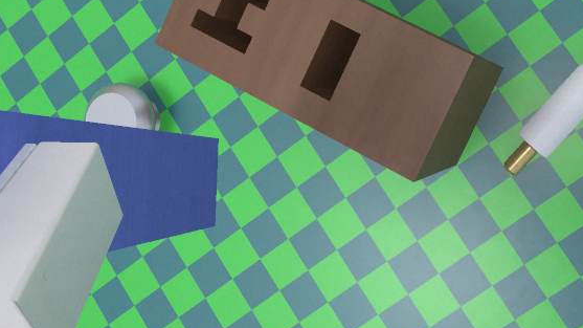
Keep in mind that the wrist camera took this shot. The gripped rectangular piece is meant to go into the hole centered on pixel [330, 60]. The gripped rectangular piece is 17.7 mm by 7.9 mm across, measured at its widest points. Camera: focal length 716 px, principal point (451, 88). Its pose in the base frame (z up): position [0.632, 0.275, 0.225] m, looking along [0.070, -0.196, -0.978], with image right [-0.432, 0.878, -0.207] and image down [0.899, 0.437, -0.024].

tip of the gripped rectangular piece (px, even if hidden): (198, 181)
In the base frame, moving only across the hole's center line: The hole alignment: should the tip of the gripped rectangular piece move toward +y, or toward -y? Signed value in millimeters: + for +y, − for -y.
-0.2
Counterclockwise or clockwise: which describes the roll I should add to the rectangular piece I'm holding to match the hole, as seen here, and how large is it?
Clockwise, 27°.
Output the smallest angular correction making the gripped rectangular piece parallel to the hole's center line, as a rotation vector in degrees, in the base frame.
[8, 10, 0]
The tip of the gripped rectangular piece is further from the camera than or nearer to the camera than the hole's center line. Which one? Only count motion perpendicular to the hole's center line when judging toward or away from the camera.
further
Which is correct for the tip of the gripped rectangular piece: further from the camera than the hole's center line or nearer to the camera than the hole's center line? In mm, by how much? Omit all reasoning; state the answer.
further, 13.9 mm
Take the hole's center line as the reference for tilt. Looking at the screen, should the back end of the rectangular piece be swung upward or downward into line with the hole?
downward
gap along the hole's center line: 38.7 mm
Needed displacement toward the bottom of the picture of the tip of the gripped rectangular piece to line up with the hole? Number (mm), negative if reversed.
-26.7
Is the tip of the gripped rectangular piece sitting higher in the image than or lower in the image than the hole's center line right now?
lower
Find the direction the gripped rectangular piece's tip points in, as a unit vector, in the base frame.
[0.17, -0.14, -0.98]
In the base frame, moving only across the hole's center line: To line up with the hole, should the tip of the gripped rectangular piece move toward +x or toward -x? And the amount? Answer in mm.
-x, 30.1 mm
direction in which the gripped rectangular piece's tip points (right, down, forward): [0.00, 0.11, 0.99]
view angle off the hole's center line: 22°
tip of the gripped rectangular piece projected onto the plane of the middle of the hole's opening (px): (281, 166)
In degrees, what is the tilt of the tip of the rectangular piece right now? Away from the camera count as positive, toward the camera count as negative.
+12°
